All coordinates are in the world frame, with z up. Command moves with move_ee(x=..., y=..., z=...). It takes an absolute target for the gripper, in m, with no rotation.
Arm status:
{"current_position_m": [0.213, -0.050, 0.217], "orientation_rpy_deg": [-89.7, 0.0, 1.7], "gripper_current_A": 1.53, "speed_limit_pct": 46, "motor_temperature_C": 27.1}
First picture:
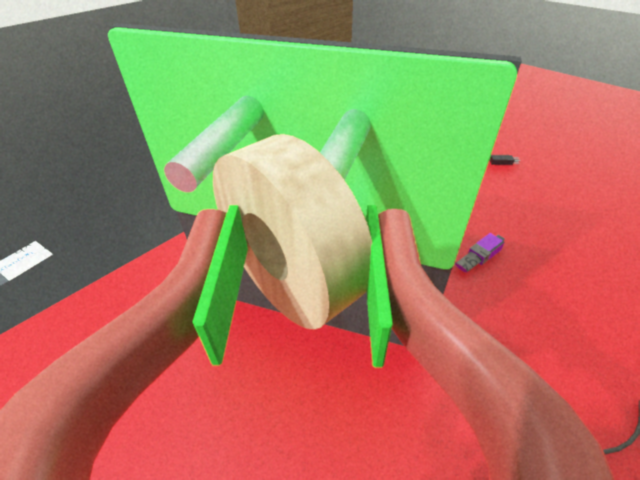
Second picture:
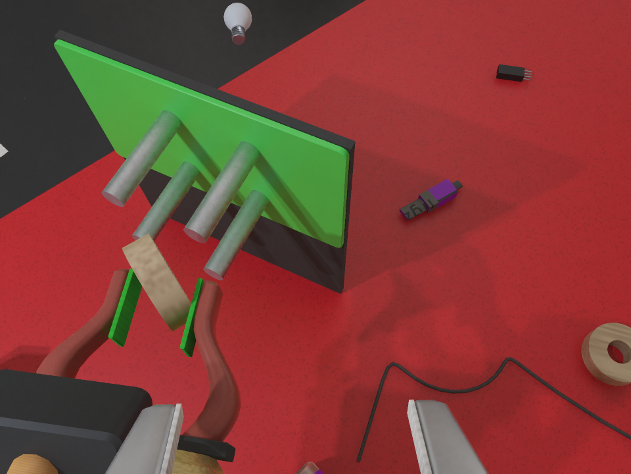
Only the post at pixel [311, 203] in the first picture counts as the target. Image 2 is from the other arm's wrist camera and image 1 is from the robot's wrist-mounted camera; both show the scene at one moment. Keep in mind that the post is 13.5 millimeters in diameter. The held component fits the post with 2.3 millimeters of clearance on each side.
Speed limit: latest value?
46%
